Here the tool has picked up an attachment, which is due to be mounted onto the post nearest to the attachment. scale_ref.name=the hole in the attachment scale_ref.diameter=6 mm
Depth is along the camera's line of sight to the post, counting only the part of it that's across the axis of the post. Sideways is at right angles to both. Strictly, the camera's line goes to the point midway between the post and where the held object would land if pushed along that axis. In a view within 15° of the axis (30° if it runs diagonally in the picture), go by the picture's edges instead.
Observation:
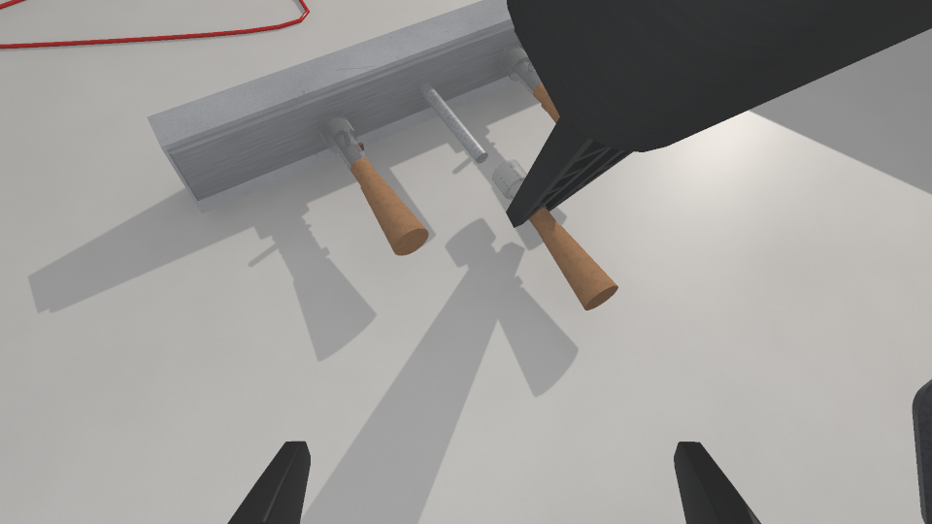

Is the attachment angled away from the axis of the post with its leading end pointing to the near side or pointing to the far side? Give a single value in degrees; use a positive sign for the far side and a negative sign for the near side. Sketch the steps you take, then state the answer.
Leading end at (504,170)
50 mm back along its center line: (577,266)
If it were straight, that would be at (582,263)
The difference has a component of 1.0 px to the near side
At about 0.83 px/mm, that's 1.0 / 0.83 = 1.2 mm
Its tail end leans asin(1.2 / 50) = 1° that way, so its leading end points to the far side
Answer: 1
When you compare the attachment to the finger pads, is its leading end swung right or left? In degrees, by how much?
0 deg
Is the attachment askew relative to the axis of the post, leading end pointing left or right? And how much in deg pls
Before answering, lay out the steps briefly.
Leading end at (504,170)
50 mm back along its center line: (577,266)
If it were straight, that would be at (582,263)
The difference has a component of 5.5 px left
At about 2.8 px/mm, that's 5.5 / 2.8 = 2.0 mm
Its tail end leans asin(2.0 / 50) = 2° that way, so its leading end points right
Answer: 2 deg right
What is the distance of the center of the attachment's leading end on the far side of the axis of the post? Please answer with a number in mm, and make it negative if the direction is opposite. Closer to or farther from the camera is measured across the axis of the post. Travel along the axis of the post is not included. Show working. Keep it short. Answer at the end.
Leading end at (504,170), post at (482,158)
Gap along the axis ≈ 6.1 mm
Pushed straight on, it lands at (496,160)
Its miss has a component of 11.0 px to the far side
Scale that way ≈ 1.32 px/mm
Offset = 11.0 / 1.32 = 8.3 mm
Answer: 8.3
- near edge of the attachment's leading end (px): (499,164)
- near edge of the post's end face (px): (479,155)
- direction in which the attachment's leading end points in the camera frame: [-0.49, -0.76, 0.43]
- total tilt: 3 deg
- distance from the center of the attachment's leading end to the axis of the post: 9.1 mm
